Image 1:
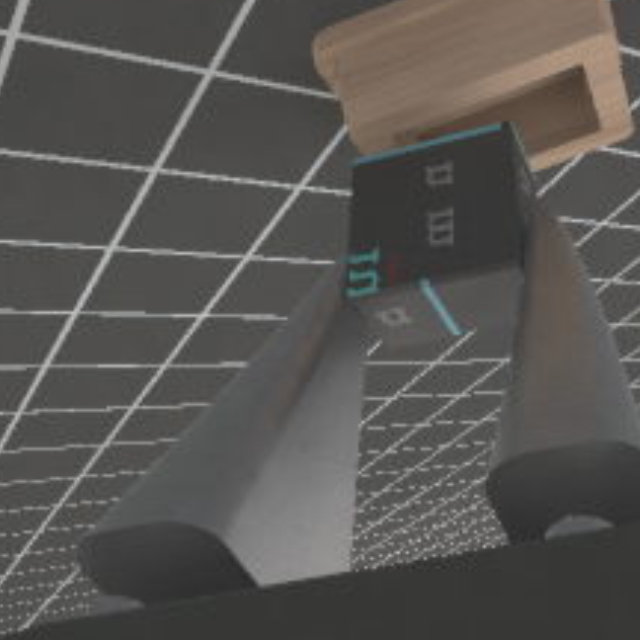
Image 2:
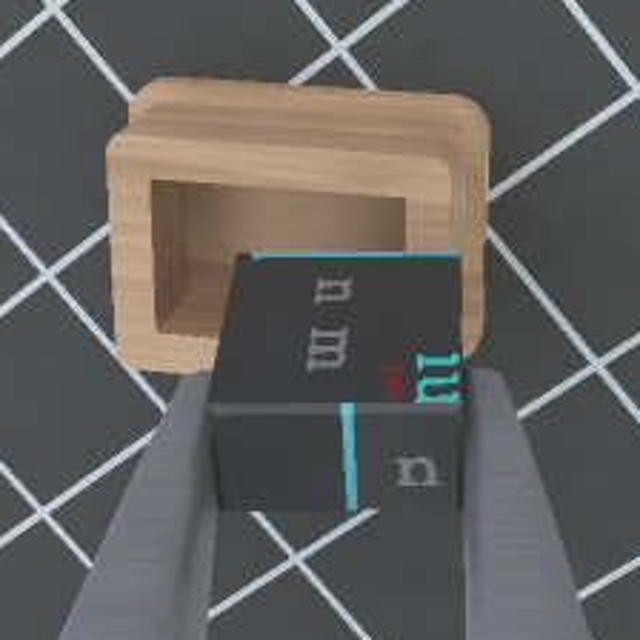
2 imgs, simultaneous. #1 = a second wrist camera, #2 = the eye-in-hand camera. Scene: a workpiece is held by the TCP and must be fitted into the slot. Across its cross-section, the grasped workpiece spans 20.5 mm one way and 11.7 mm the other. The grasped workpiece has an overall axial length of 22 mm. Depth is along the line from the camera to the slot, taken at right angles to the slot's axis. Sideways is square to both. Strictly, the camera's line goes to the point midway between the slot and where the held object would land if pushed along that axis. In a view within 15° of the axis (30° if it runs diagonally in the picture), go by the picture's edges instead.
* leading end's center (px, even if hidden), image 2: [351, 298]

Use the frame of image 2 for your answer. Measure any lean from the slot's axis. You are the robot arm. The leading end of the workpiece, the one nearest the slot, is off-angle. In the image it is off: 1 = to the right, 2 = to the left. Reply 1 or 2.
2

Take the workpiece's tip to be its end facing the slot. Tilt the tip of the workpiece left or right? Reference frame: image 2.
Right
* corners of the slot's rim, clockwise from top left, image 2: [149, 178], [405, 197], [403, 355], [155, 333]
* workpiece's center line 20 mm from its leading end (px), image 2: [338, 448]
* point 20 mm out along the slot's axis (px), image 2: [214, 361]
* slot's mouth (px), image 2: [277, 267]
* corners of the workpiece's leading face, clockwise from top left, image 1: [359, 158], [507, 121], [530, 175], [392, 209]
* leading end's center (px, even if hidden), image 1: [447, 167]
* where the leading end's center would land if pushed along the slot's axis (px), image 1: [441, 149]

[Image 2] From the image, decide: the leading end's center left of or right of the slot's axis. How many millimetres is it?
right, 7.6 mm

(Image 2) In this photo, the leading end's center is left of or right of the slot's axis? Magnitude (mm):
right, 7.6 mm
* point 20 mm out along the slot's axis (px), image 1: [545, 267]
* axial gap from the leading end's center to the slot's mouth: 2.8 mm
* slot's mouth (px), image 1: [502, 132]
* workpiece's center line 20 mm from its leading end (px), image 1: [450, 297]

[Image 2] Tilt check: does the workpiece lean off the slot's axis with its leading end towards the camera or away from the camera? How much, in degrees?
towards, 7 degrees
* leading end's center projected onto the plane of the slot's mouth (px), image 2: [357, 286]
